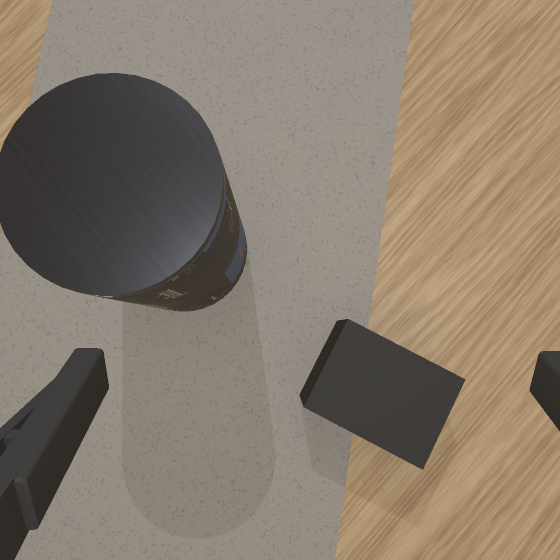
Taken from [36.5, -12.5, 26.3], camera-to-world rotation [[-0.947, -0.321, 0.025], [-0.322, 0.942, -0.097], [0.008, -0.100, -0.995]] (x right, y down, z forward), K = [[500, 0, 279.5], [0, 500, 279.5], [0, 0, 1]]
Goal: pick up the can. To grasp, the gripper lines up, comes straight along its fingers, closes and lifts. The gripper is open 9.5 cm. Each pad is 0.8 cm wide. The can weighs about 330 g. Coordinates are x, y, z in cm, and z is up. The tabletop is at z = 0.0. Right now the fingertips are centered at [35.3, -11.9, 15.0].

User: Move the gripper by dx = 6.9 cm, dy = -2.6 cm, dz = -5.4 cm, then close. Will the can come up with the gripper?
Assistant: Yes

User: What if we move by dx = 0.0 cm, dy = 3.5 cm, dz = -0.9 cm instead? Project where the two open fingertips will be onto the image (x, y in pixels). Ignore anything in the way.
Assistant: [67, 508] and [472, 510]

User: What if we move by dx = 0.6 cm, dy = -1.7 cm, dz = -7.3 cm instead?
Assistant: [174, 303] and [430, 304]
